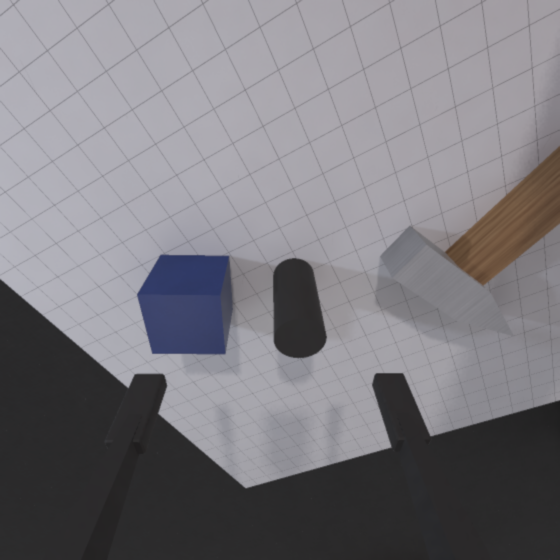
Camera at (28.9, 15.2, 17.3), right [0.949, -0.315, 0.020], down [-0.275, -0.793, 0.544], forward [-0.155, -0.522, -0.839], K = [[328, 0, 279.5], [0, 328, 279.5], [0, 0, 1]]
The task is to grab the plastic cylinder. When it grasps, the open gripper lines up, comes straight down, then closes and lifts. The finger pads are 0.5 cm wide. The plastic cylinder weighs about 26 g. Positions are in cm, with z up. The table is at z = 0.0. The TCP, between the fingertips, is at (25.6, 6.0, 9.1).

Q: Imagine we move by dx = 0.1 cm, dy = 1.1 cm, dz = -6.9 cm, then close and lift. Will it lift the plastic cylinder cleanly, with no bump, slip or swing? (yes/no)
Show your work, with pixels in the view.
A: Open fingertips: (193, 262) and (338, 262)
Their height above the table: 2.2 cm
Way in: clear.
Between the pads: nothing. They close 0.7 cm to the side of it.
Answer: no

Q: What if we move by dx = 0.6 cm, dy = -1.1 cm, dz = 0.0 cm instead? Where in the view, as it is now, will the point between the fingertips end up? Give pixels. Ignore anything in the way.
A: (293, 394)

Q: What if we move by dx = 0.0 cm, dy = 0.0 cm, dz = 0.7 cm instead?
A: (270, 394)
